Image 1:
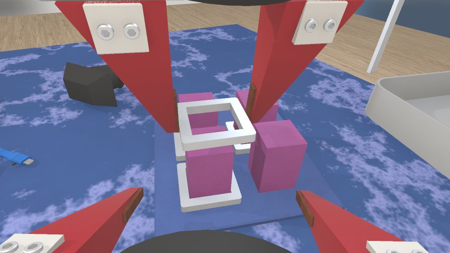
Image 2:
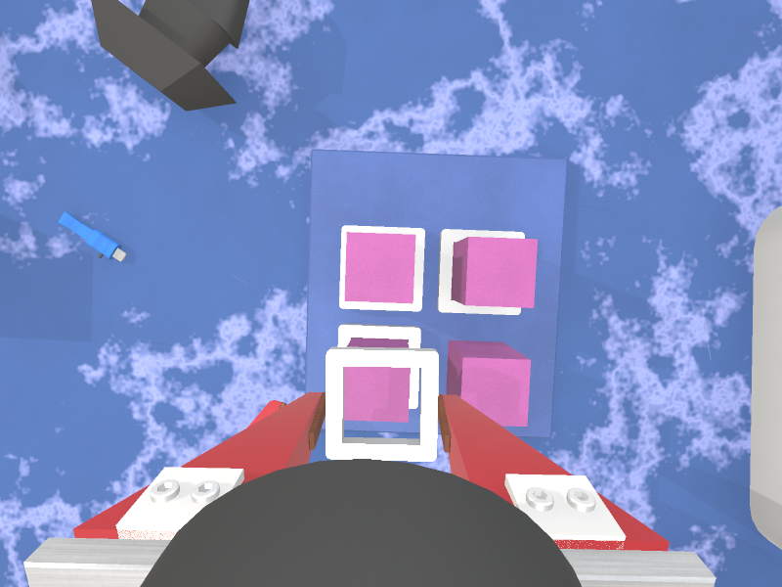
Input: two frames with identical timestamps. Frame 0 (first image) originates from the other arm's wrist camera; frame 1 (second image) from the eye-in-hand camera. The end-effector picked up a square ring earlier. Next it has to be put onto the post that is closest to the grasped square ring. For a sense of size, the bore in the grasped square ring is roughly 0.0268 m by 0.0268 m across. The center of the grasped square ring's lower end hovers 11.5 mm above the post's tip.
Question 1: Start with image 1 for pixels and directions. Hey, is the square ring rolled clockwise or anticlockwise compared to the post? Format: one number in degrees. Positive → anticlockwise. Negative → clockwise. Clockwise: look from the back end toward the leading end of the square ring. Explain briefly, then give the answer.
Across its leading end, its midline runs from (179, 129) to (245, 121)
Matched to the post, that would run from (179, 128) to (245, 121)
So it's rolled about 1° anticlockwise
=> +1
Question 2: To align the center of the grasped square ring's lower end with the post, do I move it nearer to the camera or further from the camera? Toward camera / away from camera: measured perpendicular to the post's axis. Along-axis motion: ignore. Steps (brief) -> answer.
Image 1: leading end at (213, 125), post at (207, 140)
Image 2: leading end at (382, 400), post at (375, 387)
Let g be the gap along the axis, d the offset away from image 1's camera, and s the offset to the right in image 1
s ≈ 3.0 mm
In image 1 it looks 8.5 mm out along the axis: 0.78 g + 0.63 d - 0.01 s = 8.5
In image 2 it looks 4.1 mm out along the axis: 0.28 g - 0.96 d + 0.09 s = 4.1
Solving: g = 11.5 mm, d = -0.6 mm
=> further
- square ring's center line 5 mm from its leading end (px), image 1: (213, 117)
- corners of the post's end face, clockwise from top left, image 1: (183, 129), (224, 125), (234, 152), (188, 157)
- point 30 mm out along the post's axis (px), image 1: (208, 95)
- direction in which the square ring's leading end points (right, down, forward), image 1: [-0.03, 0.80, 0.59]
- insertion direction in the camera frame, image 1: [-0.05, 0.81, 0.58]
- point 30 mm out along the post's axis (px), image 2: (372, 415)
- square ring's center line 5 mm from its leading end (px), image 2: (381, 405)
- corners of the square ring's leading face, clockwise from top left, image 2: (328, 346), (437, 348), (435, 454), (328, 452)
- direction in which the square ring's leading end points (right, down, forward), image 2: [0.02, -0.06, 1.00]
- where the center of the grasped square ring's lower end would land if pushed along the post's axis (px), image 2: (383, 391)
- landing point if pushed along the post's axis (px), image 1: (212, 140)
